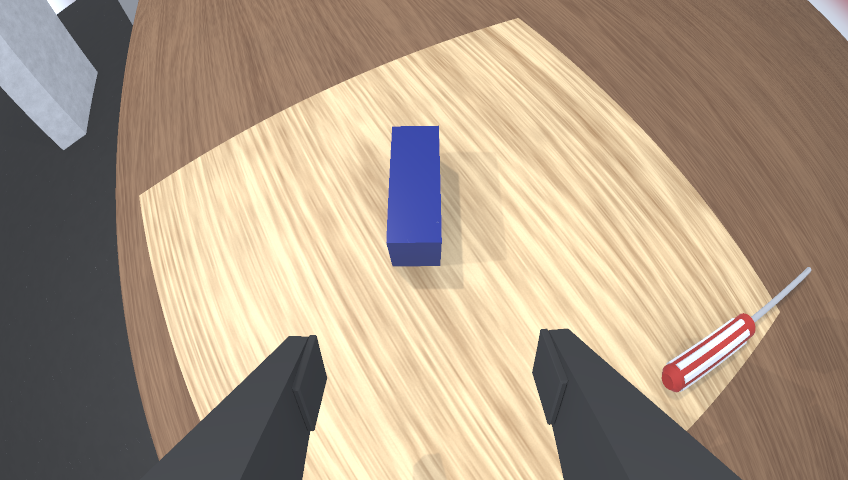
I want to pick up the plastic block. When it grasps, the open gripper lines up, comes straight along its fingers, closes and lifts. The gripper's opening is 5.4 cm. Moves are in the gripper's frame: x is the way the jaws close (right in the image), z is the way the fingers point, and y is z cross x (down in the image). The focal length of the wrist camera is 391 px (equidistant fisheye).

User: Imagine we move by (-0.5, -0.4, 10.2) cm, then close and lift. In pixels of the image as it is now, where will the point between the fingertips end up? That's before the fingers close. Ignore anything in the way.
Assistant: (415, 198)

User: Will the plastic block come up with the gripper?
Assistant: Yes

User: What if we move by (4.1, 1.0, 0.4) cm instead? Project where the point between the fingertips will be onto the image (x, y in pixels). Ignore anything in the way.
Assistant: (573, 365)

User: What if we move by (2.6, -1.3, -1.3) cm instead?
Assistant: (555, 344)
